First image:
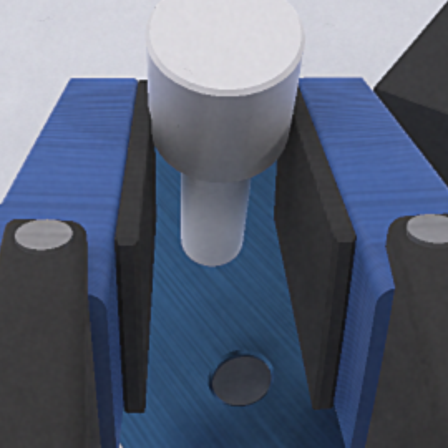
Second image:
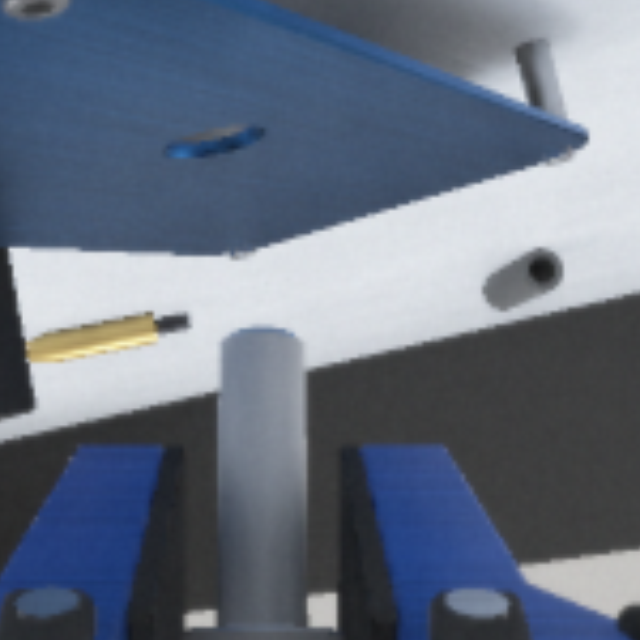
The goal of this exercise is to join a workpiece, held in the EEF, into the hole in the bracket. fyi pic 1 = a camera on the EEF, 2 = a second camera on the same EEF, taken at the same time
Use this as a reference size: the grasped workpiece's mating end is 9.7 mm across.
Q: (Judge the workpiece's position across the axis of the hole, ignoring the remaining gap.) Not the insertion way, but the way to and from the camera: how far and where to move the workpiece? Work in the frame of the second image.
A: 14.9 mm closer to the camera
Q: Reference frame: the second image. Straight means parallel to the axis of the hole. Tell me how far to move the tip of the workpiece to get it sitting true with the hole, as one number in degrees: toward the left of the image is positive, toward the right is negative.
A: 11°
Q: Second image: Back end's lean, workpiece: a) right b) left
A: b
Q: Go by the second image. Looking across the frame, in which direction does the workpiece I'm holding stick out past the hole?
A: To the right.
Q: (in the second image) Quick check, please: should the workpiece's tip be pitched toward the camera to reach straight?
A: Yes
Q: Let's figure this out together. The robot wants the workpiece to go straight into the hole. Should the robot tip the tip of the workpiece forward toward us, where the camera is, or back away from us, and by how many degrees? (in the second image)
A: Forward toward us, 12 degrees.
